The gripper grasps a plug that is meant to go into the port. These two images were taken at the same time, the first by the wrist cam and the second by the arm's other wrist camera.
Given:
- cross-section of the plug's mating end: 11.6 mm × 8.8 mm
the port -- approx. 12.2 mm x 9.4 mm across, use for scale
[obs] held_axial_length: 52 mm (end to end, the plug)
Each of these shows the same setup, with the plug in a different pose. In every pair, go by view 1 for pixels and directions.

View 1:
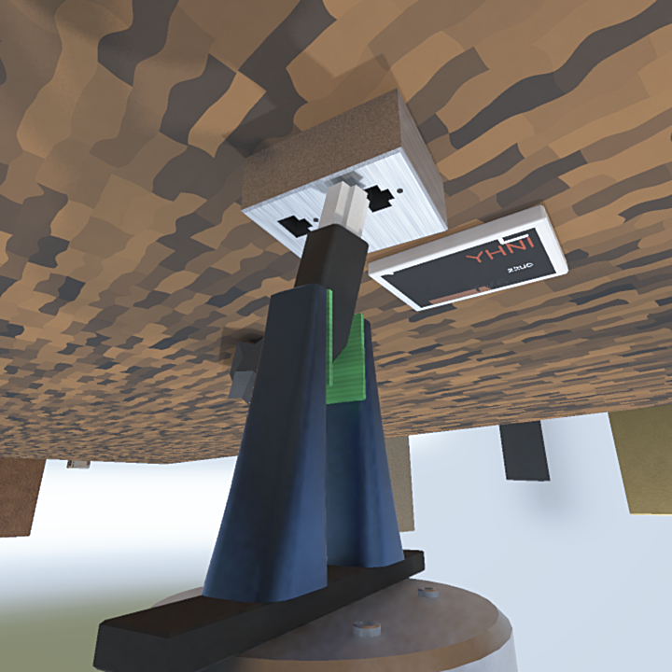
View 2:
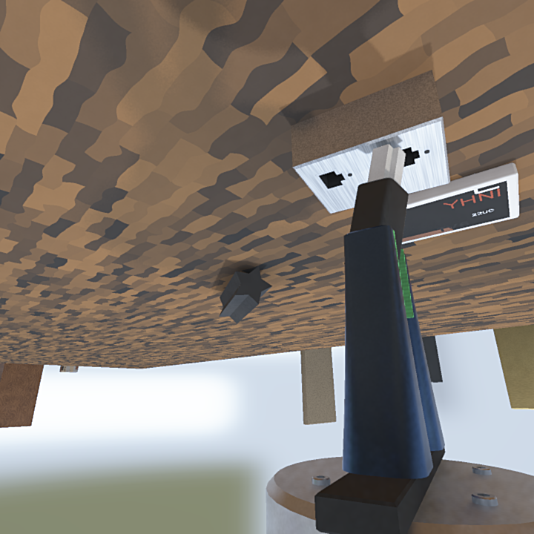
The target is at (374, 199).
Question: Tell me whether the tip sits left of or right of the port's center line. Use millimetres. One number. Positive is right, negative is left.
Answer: -7.9

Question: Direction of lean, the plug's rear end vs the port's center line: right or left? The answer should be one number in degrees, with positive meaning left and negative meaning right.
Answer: 13

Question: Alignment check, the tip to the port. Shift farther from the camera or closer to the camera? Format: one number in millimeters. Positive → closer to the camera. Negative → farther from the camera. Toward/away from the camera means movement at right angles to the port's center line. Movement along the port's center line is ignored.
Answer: -6.7

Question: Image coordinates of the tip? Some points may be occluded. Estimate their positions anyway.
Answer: (349, 193)

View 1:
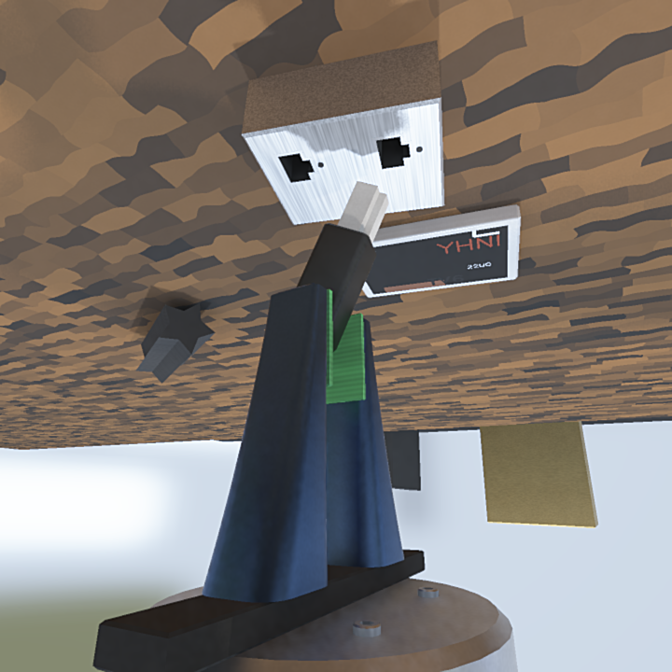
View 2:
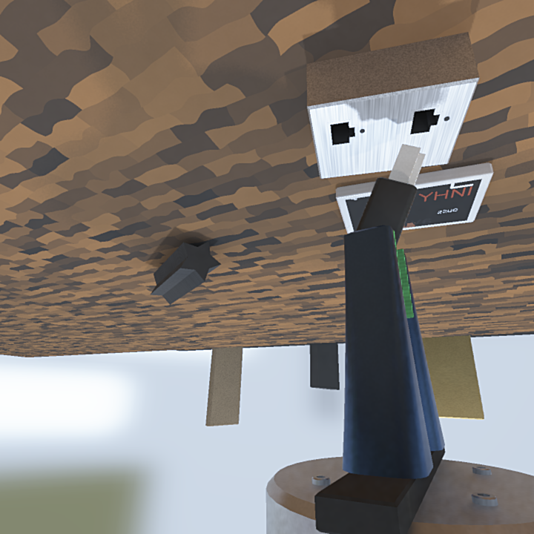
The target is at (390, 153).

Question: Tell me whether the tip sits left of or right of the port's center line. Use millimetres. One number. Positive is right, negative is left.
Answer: -5.9

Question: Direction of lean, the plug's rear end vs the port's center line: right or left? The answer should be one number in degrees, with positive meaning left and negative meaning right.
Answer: 22

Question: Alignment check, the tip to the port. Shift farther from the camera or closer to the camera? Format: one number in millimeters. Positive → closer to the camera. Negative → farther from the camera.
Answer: 1.0

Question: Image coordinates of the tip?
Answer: (371, 193)

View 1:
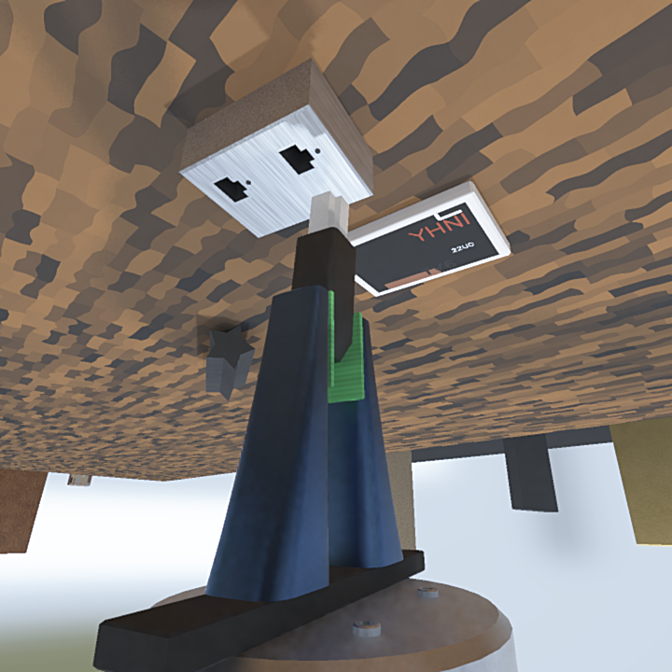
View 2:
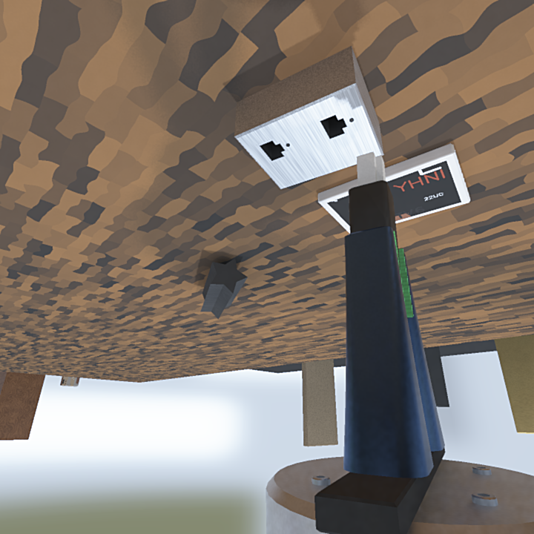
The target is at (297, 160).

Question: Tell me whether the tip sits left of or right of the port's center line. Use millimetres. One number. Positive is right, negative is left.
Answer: 11.8

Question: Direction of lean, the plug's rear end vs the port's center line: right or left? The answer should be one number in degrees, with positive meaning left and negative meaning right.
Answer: 2

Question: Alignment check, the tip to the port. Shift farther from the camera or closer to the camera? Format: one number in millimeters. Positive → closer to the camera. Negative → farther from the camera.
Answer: -5.9

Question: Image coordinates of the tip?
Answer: (330, 204)

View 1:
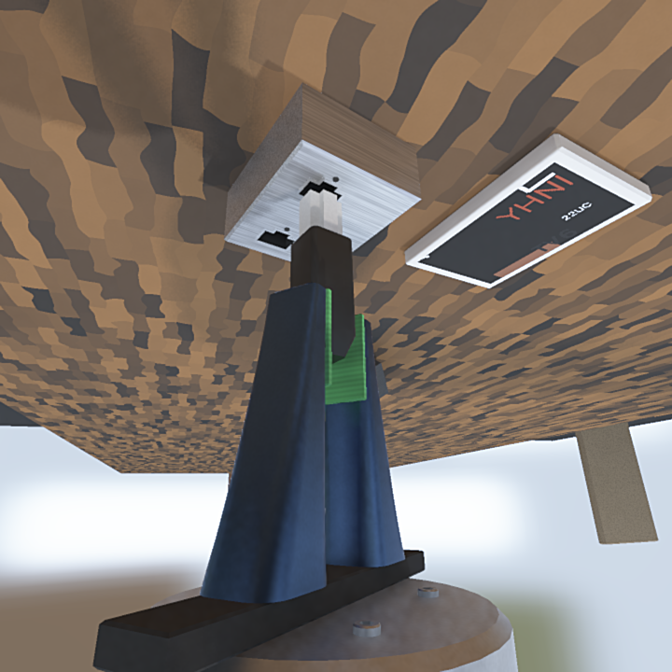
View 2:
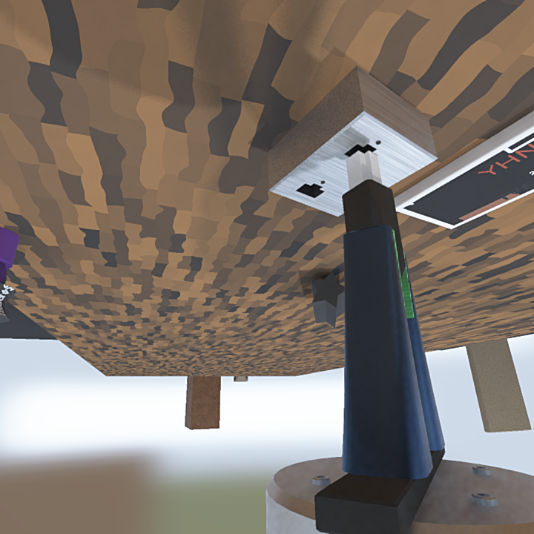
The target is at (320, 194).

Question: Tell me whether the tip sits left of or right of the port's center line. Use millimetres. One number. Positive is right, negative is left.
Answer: 0.0

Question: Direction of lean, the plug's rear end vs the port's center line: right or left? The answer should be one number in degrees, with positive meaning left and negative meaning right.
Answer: 0

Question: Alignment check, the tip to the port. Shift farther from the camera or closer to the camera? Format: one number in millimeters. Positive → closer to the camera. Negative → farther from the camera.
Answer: -0.2

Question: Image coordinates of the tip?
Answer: (320, 201)

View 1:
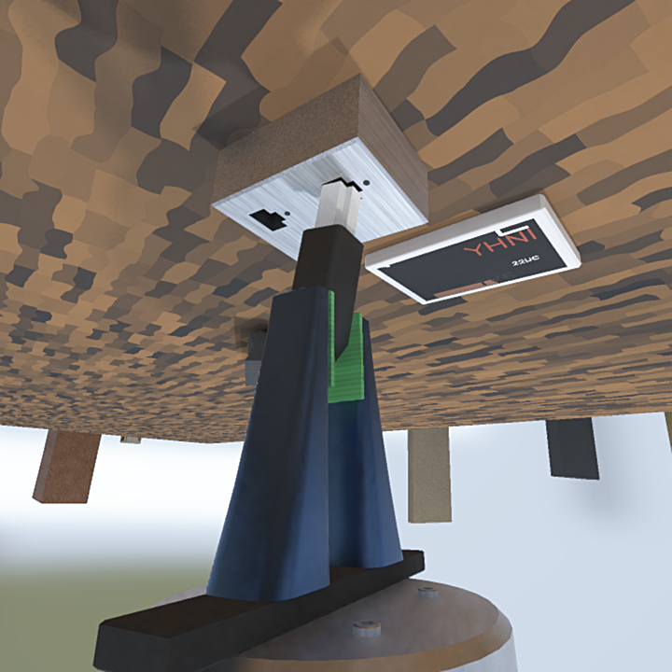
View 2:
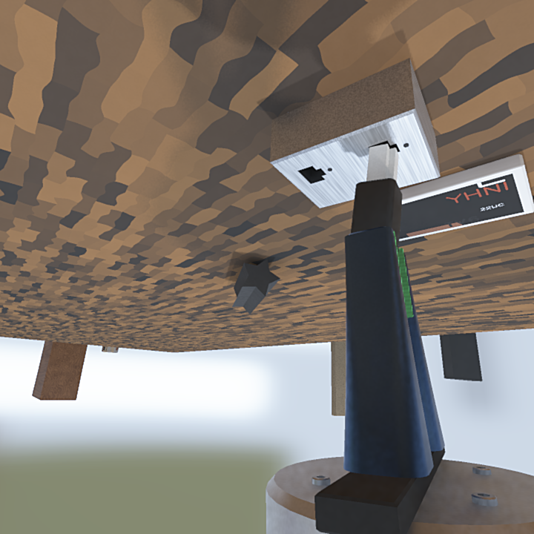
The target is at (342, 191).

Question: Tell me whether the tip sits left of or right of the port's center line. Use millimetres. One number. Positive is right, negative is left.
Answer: -0.1

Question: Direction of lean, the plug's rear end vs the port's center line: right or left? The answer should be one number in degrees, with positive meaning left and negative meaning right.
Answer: 6

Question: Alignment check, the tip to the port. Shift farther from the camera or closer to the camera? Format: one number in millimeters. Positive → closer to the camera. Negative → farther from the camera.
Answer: 0.1

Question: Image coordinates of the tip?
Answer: (341, 193)
